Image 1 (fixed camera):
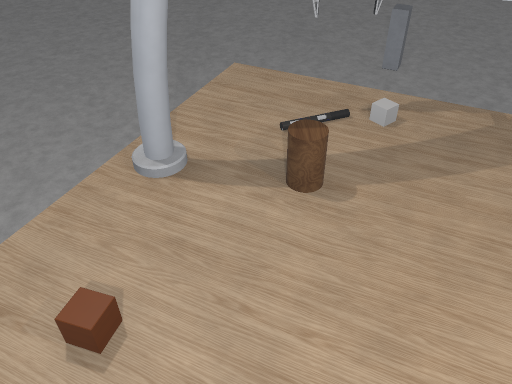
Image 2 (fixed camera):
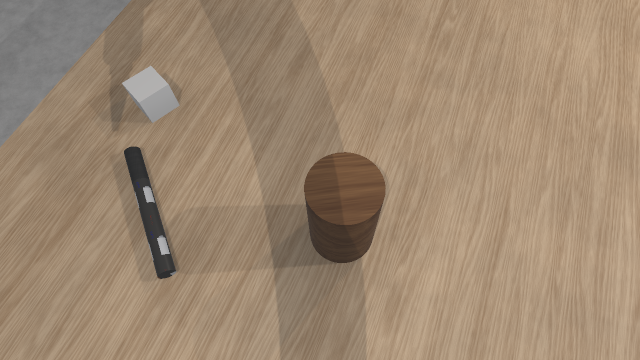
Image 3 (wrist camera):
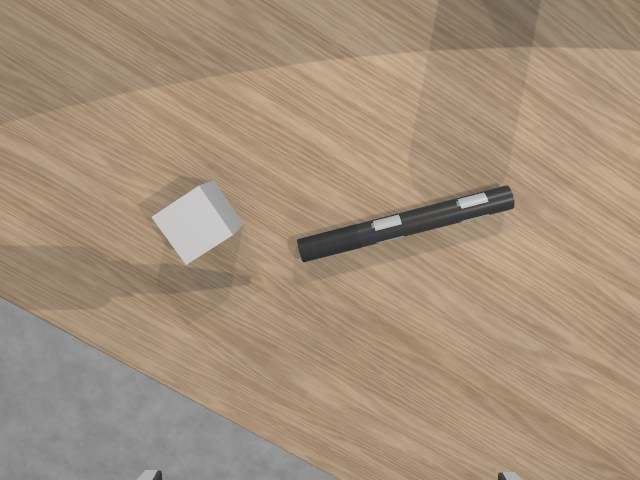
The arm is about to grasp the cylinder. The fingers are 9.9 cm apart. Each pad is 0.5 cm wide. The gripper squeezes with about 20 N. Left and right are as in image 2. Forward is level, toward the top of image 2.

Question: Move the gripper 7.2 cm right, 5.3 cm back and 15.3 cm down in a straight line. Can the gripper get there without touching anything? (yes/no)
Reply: yes
